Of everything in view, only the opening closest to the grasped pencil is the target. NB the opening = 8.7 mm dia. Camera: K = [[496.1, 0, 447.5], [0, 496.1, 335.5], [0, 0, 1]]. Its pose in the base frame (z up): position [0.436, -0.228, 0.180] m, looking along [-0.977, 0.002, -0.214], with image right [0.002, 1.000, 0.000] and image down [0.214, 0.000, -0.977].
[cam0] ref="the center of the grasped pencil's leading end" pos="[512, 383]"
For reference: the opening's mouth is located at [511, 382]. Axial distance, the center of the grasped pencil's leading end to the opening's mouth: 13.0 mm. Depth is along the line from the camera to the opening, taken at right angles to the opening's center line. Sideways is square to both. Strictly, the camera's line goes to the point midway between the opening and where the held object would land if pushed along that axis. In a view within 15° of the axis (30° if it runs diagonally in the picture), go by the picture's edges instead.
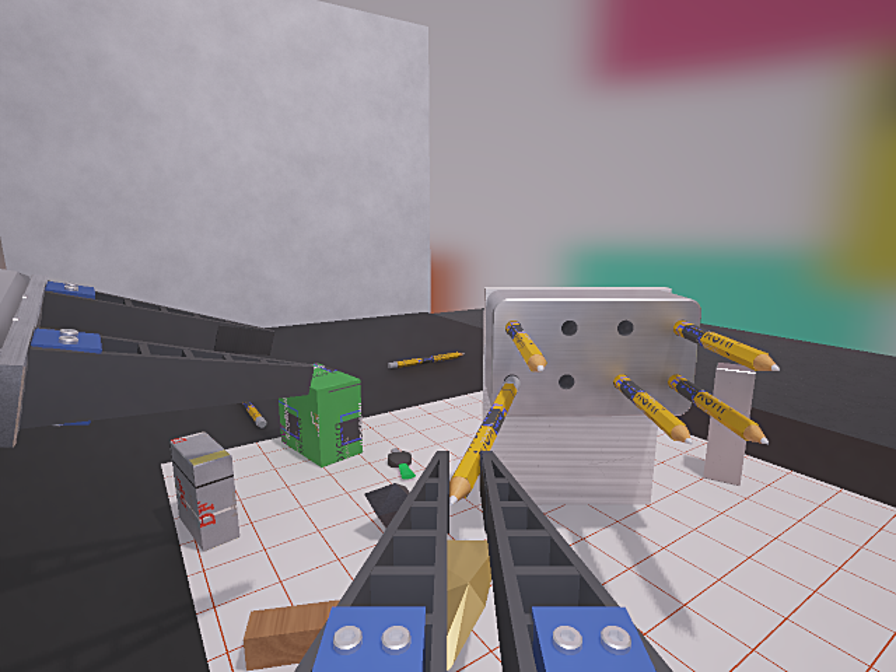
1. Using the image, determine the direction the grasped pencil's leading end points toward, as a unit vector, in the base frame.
[-0.96, 0.28, 0.01]
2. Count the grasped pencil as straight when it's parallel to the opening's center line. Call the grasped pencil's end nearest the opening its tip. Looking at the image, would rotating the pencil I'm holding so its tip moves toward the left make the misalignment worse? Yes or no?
No
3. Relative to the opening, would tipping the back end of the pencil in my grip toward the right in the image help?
Yes
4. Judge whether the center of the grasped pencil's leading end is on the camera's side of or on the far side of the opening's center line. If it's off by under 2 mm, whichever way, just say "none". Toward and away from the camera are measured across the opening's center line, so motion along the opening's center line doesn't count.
Camera's side
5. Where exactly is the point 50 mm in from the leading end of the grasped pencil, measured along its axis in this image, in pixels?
[494, 419]
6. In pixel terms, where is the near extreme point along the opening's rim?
[508, 375]
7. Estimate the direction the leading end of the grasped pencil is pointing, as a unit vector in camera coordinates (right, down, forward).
[0.28, -0.22, 0.94]
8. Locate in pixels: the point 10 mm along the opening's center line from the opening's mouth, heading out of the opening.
[514, 387]
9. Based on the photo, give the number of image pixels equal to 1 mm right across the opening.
1.8
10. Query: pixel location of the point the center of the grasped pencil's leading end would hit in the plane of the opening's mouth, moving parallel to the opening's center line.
[509, 375]
